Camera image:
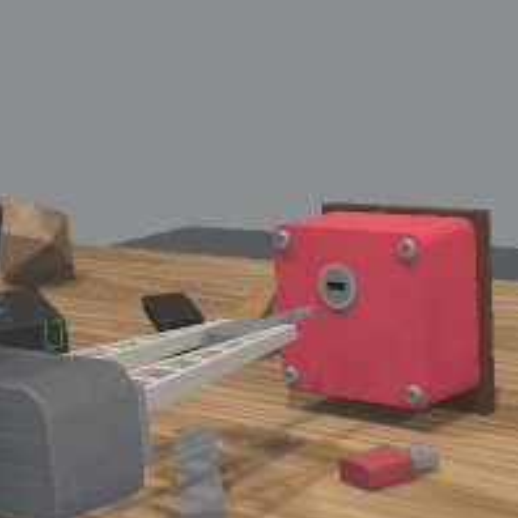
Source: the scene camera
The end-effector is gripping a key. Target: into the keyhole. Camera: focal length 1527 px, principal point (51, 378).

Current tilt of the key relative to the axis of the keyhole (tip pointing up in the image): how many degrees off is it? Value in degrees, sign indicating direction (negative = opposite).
0

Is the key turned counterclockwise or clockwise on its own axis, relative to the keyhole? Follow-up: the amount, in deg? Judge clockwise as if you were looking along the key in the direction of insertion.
Unclear from this view: somewhere between 31° clockwise and 9° counterclockwise. A closer look or another angle would help.

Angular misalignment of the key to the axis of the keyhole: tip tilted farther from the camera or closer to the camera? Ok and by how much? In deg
0°

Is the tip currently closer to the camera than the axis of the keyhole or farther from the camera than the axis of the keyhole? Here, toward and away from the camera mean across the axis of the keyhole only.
farther

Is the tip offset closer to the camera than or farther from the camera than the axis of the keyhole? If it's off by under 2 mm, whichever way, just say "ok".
farther

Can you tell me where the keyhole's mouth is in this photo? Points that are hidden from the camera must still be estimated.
(336, 286)

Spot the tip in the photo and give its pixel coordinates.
(313, 309)

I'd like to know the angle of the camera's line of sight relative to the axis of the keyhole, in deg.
41

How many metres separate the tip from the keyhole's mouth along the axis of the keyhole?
0.010 m

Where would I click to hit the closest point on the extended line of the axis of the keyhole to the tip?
(318, 291)

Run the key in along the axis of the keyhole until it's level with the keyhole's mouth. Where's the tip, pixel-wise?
(331, 304)

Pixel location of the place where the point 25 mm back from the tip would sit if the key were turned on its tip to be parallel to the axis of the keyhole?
(268, 323)
